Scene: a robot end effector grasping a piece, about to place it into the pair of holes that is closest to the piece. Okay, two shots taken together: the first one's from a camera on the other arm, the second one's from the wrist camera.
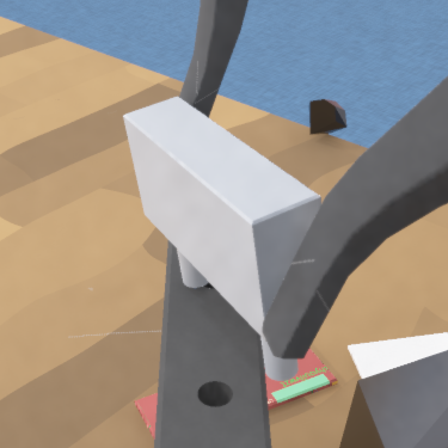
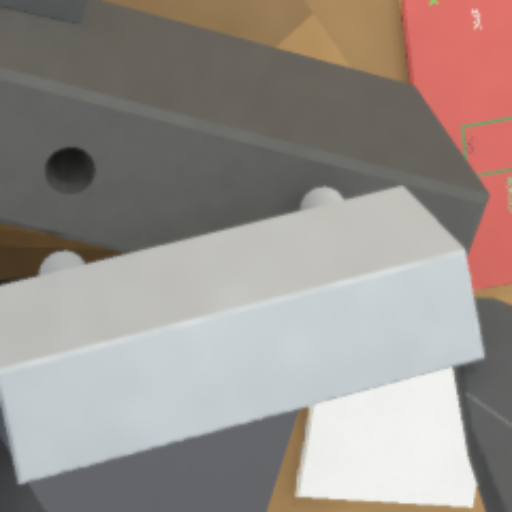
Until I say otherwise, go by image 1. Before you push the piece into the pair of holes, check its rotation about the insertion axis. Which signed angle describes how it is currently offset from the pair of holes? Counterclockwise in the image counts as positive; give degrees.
+28°
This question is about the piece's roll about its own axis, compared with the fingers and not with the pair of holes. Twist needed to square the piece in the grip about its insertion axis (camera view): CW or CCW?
CW
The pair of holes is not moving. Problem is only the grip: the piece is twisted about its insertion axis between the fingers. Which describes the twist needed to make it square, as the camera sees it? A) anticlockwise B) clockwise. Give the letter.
B
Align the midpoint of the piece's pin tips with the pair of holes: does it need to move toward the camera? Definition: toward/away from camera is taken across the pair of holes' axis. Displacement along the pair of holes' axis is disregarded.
yes
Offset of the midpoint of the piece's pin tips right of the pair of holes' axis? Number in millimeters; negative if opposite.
4.1
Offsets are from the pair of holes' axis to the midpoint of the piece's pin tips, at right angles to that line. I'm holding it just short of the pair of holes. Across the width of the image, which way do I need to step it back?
To the left.
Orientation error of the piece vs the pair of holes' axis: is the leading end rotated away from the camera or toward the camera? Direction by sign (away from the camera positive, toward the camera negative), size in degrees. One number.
0
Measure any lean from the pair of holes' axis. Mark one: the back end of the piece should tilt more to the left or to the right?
right
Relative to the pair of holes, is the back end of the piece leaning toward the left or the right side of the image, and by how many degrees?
Toward the left side, 8 degrees
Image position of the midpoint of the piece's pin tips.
(236, 322)
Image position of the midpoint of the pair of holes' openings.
(214, 331)
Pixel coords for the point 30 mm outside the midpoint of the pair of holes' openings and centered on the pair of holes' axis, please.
(215, 196)
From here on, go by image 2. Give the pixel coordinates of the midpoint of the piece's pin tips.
(193, 240)
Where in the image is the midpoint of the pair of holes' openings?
(197, 202)
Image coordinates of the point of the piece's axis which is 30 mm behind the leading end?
(234, 336)
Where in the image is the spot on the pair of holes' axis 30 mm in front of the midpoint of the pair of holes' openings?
(224, 327)
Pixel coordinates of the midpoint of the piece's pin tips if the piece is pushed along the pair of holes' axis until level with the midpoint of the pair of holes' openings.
(192, 234)
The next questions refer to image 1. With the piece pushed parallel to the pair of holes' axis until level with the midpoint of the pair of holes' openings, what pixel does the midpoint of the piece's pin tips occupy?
(236, 329)
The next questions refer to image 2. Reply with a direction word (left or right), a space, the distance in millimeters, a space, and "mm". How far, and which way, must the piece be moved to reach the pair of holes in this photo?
right 1.4 mm
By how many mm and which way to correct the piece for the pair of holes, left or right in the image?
1.4 mm right
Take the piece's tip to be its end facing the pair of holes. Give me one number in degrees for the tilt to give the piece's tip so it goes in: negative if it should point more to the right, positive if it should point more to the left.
-4°
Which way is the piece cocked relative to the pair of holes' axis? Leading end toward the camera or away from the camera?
away
